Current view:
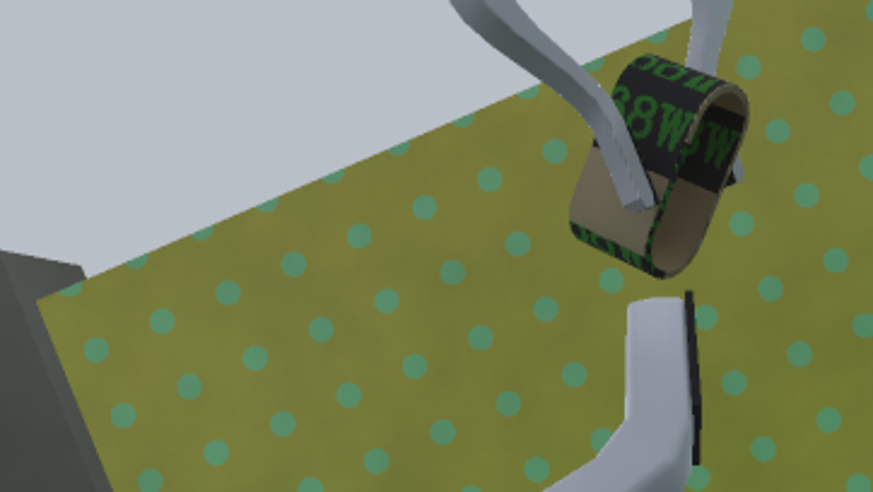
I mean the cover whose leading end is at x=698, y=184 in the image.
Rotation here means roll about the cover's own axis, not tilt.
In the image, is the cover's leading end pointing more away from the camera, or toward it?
toward

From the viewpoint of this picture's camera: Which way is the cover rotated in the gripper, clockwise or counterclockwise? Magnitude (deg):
19.1° clockwise

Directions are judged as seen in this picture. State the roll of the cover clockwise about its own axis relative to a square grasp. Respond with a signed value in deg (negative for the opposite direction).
19.1
